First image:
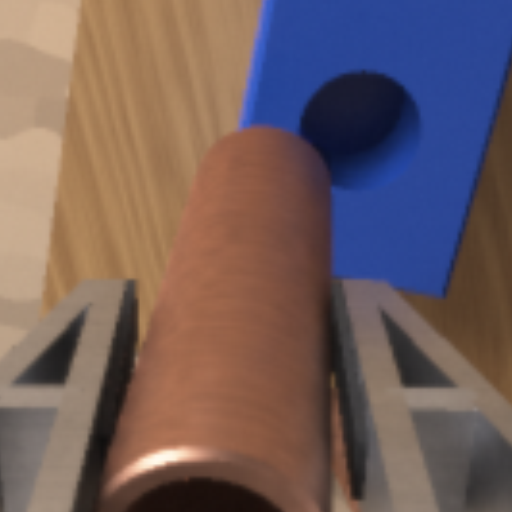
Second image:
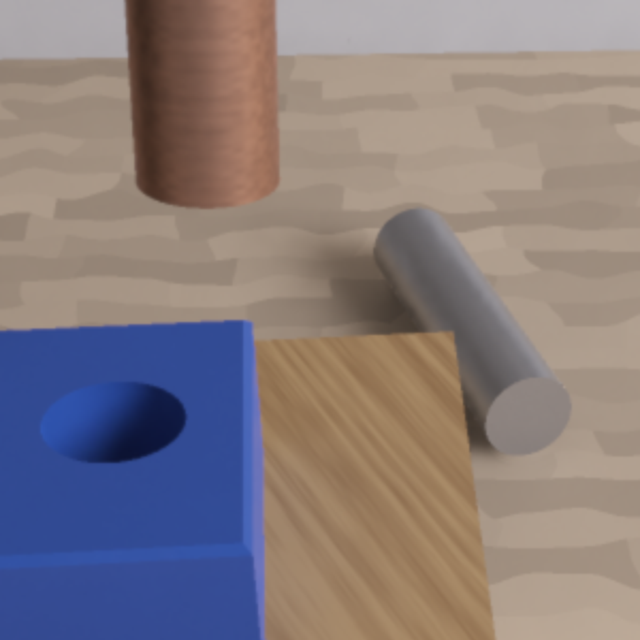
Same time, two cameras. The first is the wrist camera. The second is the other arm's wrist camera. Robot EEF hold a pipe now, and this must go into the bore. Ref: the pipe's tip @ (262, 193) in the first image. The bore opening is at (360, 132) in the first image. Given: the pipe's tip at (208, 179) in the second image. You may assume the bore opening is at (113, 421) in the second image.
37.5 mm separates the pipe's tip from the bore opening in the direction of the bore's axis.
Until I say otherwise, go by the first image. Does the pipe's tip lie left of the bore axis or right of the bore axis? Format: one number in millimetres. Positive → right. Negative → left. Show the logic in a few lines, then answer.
Tip at (262, 193), bore at (360, 132)
Gap along the axis ≈ 37.5 mm
Pushed straight in, it lands at (261, 128)
Its miss has a component of 98.6 px left
Scale that way ≈ 5.77 px/mm
Offset = 98.6 / 5.77 = 17.1 mm
Answer: -17.1
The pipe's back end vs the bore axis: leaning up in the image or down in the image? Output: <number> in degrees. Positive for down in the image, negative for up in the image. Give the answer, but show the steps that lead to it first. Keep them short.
Tip at (262, 193)
50 mm back along its center line: (233, 381)
If it were straight, that would be at (264, 346)
The difference has a component of 37.0 px down in the image
At about 9.11 px/mm, that's 37.0 / 9.11 = 4.1 mm
Its back end leans asin(4.1 / 50) = 5° that way, so its tip points up in the image
Answer: +5
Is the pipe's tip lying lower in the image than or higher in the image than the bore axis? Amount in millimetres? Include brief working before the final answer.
Tip at (262, 193), bore at (360, 132)
Gap along the axis ≈ 37.5 mm
Pushed straight in, it lands at (261, 128)
Its miss has a component of 3.0 px up in the image
Scale that way ≈ 5.68 px/mm
Offset = 3.0 / 5.68 = 0.5 mm
Answer: higher, 0.5 mm
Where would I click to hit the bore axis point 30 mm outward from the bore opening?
(377, 182)
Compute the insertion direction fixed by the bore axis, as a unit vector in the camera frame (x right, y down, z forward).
[0.04, -0.37, 0.93]
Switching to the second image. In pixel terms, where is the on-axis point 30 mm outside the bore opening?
(89, 241)
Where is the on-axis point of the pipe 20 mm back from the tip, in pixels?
(202, 37)
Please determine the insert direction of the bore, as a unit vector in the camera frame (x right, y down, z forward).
[-0.01, 0.77, 0.64]
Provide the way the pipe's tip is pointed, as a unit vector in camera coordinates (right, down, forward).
[-0.05, 0.82, 0.57]
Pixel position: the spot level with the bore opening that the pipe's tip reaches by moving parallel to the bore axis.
(229, 406)
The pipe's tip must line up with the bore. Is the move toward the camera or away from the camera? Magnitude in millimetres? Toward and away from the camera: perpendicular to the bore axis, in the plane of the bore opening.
toward, 1.0 mm
